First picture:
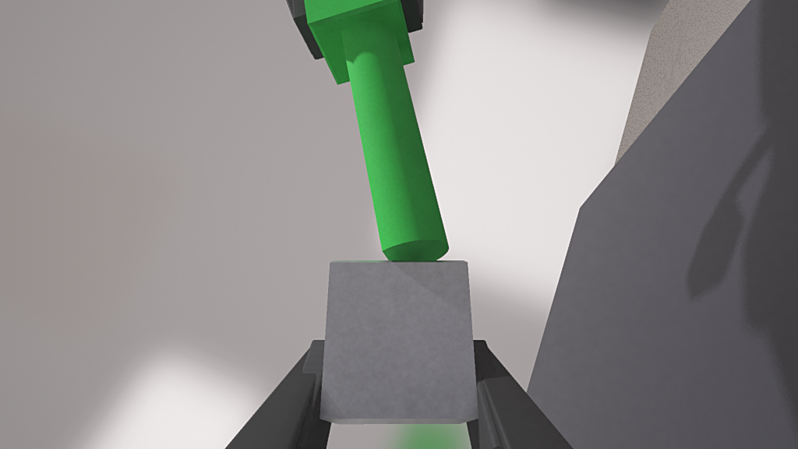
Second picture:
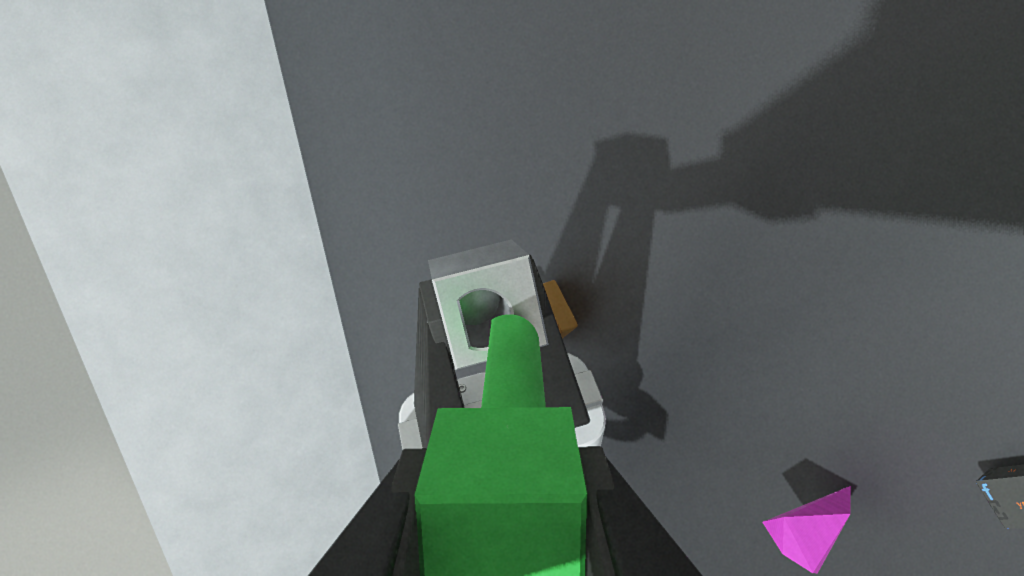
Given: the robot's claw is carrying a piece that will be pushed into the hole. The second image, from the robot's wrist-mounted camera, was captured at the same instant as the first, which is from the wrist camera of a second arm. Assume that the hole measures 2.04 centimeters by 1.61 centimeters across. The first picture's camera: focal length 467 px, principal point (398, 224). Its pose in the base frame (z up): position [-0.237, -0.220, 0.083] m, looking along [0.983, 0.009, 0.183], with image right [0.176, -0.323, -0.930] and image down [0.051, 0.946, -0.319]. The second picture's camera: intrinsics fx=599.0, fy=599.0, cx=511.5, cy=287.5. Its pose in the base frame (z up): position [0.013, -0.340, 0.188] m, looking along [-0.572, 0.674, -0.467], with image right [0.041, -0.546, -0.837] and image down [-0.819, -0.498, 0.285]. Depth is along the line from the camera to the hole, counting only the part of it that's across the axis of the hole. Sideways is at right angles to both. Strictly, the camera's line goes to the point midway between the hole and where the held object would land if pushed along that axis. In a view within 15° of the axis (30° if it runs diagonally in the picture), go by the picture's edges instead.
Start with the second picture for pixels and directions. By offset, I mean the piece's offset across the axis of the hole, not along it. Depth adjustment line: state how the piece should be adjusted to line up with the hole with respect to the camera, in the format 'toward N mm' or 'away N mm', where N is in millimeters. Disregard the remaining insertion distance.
toward 10 mm
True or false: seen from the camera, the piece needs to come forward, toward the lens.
True
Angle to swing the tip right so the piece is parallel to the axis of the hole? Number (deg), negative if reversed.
-11
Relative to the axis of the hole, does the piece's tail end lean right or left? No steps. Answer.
left
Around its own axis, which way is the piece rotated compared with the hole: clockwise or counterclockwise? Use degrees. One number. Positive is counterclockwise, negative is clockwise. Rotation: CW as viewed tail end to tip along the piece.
-11
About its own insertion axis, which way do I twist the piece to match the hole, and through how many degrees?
Counterclockwise, through 11 degrees.
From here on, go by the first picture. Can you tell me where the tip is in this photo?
(410, 256)
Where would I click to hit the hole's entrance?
(384, 279)
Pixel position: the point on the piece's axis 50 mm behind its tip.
(377, 102)
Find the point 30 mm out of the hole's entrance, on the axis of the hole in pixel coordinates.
(385, 183)
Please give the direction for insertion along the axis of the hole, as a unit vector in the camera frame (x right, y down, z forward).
[0.00, 0.91, -0.42]
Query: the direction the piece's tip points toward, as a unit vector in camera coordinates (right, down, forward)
[0.19, 0.89, -0.41]
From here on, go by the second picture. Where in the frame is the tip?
(509, 342)
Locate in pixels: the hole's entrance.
(482, 320)
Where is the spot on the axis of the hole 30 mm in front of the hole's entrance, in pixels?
(495, 348)
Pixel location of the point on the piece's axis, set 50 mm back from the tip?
(507, 413)
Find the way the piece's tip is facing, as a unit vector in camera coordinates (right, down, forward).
[0.01, -0.28, 0.96]
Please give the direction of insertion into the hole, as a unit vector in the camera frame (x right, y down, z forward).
[-0.17, -0.23, 0.96]
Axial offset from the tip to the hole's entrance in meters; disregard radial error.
0.003 m
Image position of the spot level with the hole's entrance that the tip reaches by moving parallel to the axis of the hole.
(507, 339)
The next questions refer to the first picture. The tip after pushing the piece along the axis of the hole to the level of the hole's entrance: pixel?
(410, 267)
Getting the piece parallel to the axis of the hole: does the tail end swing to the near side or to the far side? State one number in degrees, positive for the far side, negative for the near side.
1
